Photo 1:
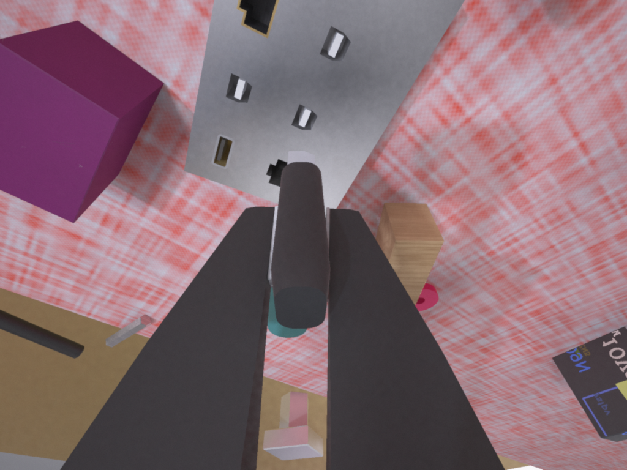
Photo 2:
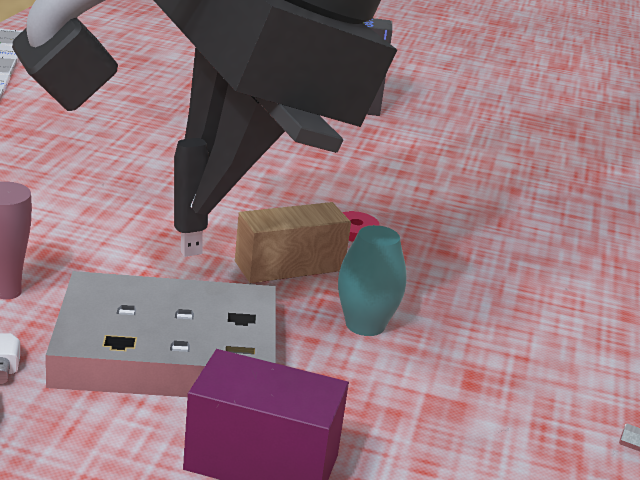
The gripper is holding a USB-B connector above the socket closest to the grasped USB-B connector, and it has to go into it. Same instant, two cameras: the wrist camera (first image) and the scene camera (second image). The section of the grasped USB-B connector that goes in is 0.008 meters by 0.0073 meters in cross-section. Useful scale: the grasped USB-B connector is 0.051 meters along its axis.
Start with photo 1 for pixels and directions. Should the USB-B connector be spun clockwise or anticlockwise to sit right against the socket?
clockwise
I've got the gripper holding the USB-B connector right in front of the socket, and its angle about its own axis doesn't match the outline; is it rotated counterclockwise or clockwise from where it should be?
It's rotated 23.3° counterclockwise from where it should be.
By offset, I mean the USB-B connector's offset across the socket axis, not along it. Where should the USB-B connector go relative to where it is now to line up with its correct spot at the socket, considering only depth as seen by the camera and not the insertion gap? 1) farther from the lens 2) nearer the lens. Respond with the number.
2
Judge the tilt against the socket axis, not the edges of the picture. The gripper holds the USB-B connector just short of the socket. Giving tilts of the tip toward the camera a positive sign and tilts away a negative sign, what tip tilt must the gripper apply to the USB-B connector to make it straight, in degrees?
+2.0°
